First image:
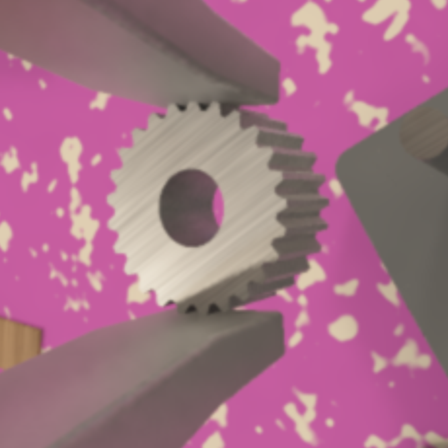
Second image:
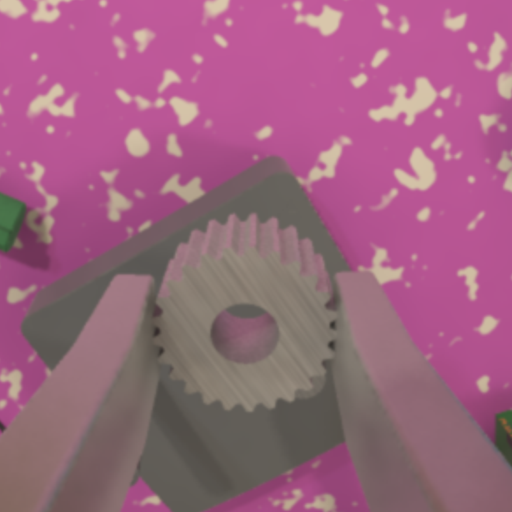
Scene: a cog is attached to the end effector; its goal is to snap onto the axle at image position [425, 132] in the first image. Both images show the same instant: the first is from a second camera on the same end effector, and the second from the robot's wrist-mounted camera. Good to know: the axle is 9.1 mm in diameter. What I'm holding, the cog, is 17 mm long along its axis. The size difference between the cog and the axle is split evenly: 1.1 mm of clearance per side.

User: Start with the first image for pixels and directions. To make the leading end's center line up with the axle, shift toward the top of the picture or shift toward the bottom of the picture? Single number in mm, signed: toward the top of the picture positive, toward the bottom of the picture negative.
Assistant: 21.9
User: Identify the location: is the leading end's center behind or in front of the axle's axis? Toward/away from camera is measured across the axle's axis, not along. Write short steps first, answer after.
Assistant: The first image: leading end at [242, 206], axle at [425, 132]
The second image: leading end at [247, 291], axle at [304, 381]
Let g be the gap along the axis, d the offset away from the first image's camera, and s the offset downward in the first image
s ≈ 21.9 mm
In the first image it looks 17.5 mm out along the axis: 0.28 g + 0.92 d - 0.29 s = 17.5
In the second image it looks -19.1 mm out along the axis: 0.55 g - 0.7 d - 0.47 s = -19.1
Solving: g = 12.2 mm, d = 22.2 mm
Answer: behind
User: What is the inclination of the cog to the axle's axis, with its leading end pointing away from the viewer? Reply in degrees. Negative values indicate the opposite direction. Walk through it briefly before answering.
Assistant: Leading end at [242, 206]
10 mm back along its center line: [213, 207]
If it were straight, that would be at [213, 201]
The difference has a component of 1.7 px toward the viewer
At about 5.64 px/mm, that's 1.7 / 5.64 = 0.3 mm
Its rear end leans asin(0.3 / 10) = 2° that way, so its leading end points away from the viewer
Answer: 2
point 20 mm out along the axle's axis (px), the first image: [394, 109]
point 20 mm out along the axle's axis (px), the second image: [319, 433]
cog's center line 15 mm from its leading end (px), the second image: [245, 328]
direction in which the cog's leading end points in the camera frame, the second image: [0.01, -0.17, 0.98]
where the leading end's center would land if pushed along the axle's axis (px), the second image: [242, 267]
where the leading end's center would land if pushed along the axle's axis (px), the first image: [272, 211]
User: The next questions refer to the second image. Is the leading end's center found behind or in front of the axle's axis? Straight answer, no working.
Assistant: in front
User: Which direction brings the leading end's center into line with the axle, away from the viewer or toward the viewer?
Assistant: away
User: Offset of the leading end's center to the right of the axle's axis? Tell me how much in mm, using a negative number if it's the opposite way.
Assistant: -7.1
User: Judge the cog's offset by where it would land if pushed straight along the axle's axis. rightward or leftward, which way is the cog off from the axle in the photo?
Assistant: leftward
